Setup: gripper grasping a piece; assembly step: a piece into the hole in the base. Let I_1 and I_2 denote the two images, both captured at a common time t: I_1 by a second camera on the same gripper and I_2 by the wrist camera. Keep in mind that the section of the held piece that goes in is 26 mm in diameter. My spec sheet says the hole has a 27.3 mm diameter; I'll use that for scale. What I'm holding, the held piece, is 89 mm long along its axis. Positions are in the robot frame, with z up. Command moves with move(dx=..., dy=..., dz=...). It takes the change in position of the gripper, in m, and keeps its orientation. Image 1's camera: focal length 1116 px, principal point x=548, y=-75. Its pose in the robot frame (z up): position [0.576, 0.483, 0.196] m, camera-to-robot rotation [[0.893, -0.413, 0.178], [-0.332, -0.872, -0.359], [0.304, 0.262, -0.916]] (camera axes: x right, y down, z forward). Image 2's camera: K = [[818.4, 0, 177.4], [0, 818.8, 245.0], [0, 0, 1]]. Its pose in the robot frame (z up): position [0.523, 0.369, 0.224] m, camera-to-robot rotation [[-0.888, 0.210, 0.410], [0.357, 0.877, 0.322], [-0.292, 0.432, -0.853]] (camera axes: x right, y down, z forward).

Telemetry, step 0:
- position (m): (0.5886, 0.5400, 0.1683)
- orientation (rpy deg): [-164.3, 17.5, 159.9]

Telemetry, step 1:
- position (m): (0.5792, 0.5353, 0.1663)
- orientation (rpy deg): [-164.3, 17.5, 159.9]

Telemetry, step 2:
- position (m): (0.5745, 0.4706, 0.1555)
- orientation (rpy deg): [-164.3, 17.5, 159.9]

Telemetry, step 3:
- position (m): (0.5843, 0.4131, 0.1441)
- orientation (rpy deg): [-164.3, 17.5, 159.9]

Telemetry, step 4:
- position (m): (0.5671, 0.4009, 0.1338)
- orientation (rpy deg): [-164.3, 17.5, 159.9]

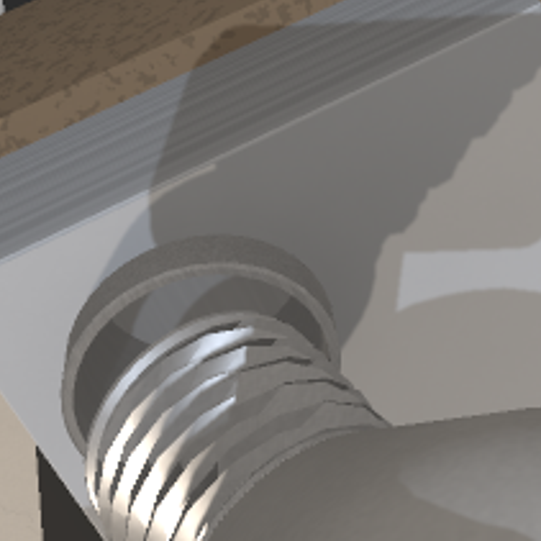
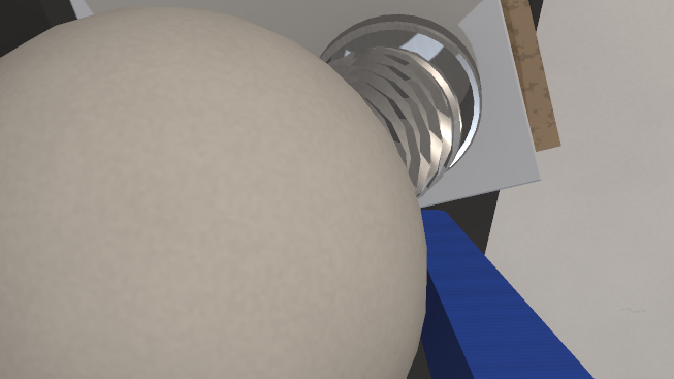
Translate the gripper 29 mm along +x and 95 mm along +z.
move(dx=0.0290, dy=0.0000, dz=0.0950)

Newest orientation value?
[-164.3, 17.5, 159.9]
